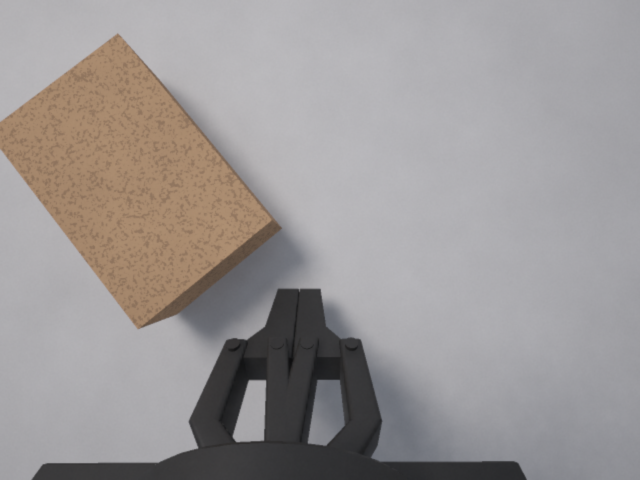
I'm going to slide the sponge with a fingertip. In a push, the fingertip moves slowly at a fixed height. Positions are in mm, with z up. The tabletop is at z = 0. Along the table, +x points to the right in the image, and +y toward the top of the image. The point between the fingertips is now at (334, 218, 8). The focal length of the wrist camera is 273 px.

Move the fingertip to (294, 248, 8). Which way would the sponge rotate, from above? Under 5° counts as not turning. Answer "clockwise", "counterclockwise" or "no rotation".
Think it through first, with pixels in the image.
The push goes from (299, 298) to (214, 234).
In the image, it goes mostly left.
The center of mass is at (149, 185). Projected to the push's height, it's at (158, 188).
The push's line passes through the center of mass.
Pushing left, through the center of mass, slides it with almost no turn.
Answer: no rotation

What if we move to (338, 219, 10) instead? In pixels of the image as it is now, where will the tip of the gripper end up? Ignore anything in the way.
(307, 296)

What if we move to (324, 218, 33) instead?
(266, 308)

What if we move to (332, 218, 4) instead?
(296, 297)

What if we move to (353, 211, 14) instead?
(342, 317)

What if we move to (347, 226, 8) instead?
(327, 281)
